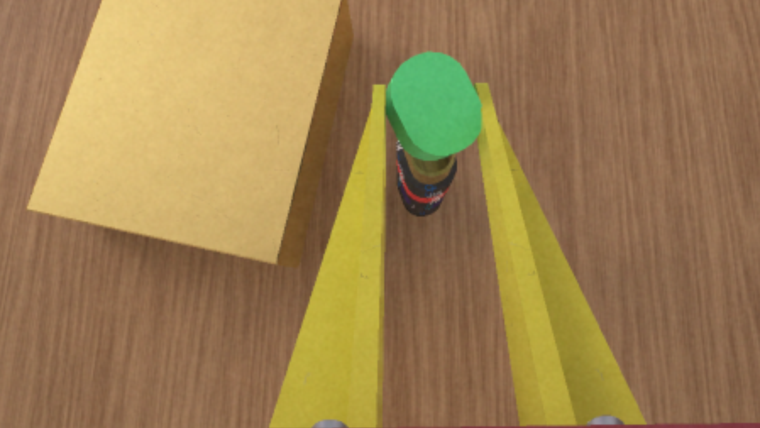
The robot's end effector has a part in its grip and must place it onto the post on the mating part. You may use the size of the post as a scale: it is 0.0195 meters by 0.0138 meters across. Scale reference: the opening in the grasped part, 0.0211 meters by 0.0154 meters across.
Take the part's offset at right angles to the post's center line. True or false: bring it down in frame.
True

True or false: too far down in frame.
False

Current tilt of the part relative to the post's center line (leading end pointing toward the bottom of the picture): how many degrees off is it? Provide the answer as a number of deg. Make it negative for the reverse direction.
-6

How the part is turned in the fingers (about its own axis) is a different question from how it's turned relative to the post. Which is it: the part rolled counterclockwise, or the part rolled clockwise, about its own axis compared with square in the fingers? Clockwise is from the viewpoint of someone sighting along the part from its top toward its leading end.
Counterclockwise

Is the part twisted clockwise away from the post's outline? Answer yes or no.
No

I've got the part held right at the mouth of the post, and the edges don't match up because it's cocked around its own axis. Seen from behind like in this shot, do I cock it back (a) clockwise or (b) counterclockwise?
a

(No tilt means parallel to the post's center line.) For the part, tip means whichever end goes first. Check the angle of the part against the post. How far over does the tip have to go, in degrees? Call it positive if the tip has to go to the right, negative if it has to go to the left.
+6°

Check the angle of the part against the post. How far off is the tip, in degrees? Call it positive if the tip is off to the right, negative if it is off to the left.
-6°

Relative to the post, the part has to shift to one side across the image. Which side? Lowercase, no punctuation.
right

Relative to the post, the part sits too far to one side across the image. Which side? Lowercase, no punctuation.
left
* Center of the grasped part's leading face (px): (425,113)
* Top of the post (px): (429,145)
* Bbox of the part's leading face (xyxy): [383, 67, 466, 160]
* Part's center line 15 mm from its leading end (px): (433,106)
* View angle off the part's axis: 11°
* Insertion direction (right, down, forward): [0.00, 0.32, 0.95]

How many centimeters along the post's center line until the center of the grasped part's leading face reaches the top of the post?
Unclear from nearly end-on: roughly 1.10 to 3.50 cm. A side view would help.
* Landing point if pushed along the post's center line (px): (421,136)
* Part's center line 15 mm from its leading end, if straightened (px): (427,99)
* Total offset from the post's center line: 0.35 cm
